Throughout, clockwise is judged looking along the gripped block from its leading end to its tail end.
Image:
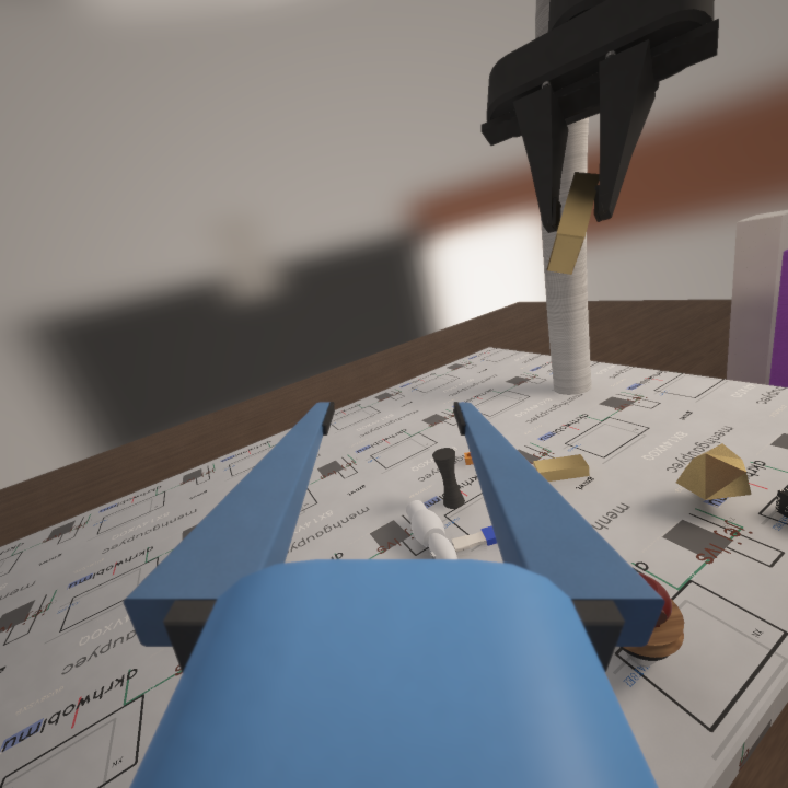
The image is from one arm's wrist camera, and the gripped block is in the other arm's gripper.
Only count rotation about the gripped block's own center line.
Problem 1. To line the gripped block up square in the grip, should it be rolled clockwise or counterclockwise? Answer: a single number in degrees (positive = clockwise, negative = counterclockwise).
-25

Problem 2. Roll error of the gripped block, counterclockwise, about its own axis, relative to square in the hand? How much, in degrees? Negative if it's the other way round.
-25
